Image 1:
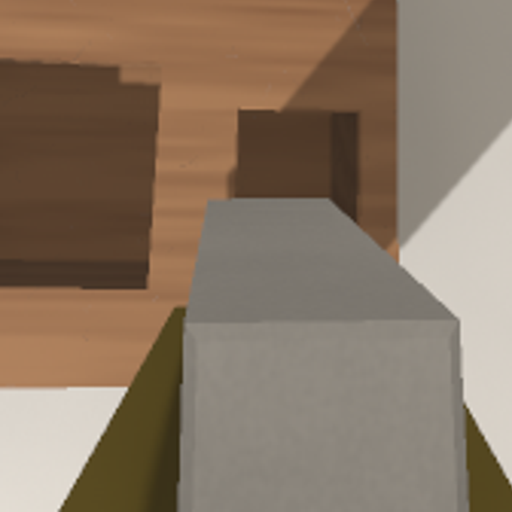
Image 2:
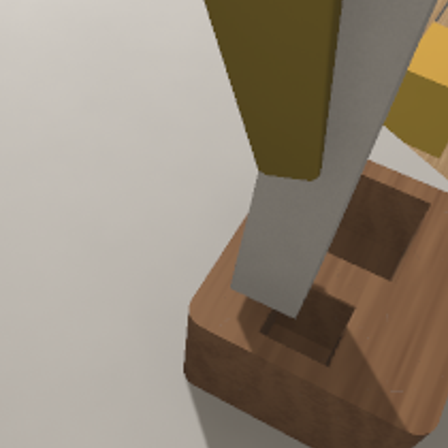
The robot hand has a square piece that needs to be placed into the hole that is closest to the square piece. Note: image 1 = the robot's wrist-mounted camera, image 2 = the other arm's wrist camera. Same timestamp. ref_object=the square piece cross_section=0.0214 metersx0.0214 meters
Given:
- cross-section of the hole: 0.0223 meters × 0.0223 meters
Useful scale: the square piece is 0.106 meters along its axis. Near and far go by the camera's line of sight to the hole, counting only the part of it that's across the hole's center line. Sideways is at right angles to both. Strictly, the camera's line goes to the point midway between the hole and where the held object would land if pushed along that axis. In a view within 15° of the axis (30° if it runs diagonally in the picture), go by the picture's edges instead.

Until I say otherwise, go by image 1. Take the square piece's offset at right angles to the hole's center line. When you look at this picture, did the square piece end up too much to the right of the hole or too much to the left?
left
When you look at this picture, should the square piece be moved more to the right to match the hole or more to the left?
right
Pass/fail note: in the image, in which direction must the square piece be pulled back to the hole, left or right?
Right
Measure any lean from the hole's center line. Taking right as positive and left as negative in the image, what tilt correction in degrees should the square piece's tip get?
-4°
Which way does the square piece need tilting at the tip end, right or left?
Left
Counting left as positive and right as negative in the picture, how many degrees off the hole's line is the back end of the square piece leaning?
4°
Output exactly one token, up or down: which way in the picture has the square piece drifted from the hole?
down
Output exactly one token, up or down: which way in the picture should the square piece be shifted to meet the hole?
up
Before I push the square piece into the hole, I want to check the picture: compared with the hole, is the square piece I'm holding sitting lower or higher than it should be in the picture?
lower
